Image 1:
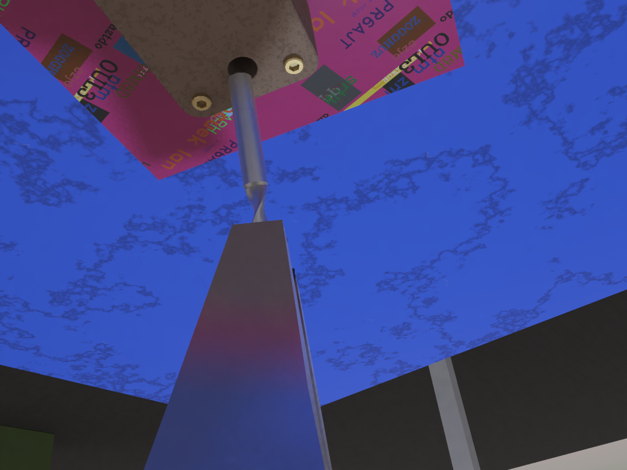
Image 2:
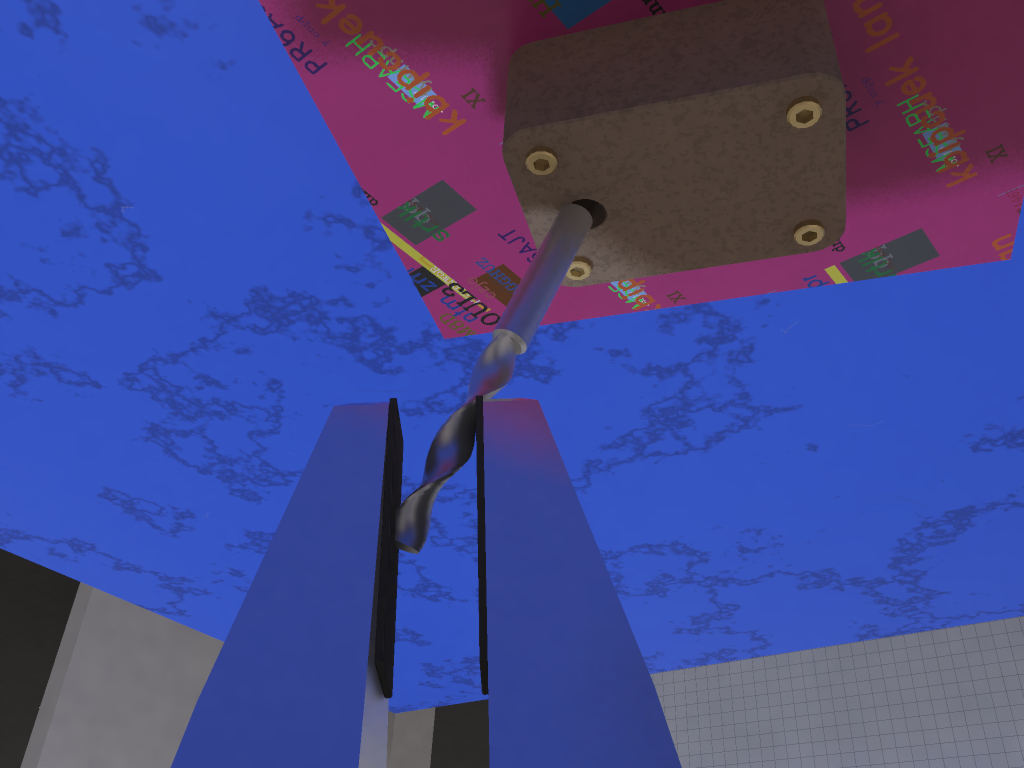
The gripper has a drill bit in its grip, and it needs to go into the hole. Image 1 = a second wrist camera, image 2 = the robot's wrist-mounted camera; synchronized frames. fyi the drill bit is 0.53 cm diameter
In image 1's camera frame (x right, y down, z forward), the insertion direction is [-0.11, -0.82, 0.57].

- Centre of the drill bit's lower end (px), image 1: (239, 76)
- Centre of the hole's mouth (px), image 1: (242, 69)
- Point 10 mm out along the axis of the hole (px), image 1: (245, 100)
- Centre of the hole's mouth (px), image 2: (584, 215)
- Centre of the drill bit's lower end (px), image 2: (577, 214)
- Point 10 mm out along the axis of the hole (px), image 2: (584, 264)
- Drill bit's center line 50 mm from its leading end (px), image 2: (430, 487)
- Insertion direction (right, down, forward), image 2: [0.04, -0.82, 0.57]
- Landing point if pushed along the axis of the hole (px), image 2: (577, 210)
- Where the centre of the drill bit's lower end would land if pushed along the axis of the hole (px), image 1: (239, 74)
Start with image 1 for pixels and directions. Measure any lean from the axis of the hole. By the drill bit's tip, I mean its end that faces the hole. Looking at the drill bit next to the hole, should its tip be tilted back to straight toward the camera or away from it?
Its tip should be tilted back away from the camera.
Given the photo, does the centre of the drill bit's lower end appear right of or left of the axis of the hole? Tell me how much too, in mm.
Left, 0.9 mm
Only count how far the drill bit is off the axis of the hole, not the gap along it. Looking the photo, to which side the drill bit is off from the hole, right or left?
Left
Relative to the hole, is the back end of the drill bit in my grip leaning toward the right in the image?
Yes
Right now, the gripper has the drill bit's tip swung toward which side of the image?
Left
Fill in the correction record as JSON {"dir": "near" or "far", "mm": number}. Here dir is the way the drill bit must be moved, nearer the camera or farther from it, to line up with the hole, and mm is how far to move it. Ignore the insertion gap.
{"dir": "near", "mm": 1.3}
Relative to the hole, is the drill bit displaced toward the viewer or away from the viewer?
Away from the viewer
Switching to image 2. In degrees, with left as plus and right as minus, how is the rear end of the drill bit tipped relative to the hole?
+21°
